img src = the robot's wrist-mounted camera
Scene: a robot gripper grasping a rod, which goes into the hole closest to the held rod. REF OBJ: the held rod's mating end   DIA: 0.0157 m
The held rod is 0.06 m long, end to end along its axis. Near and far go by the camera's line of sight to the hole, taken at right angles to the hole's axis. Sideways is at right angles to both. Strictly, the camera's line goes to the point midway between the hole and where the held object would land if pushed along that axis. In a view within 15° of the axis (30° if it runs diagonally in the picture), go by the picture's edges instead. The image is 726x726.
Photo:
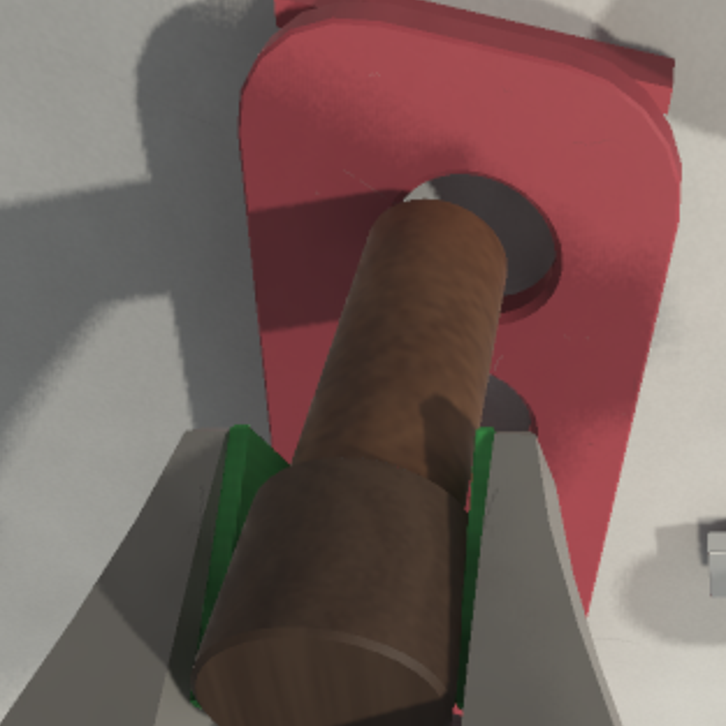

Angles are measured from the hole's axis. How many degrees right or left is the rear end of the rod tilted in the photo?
2.0° right.
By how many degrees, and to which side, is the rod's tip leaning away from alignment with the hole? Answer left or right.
2.0 degrees, left
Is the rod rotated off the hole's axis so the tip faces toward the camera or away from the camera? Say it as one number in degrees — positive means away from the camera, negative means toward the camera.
-0.4
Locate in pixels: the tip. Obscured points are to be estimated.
(437, 260)
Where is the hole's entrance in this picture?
(473, 252)
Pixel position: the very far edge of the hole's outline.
(454, 313)
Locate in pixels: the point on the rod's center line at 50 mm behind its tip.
(349, 608)
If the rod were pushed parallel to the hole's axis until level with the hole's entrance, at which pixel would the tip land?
(442, 245)
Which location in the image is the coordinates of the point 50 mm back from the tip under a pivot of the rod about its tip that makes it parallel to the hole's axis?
(328, 600)
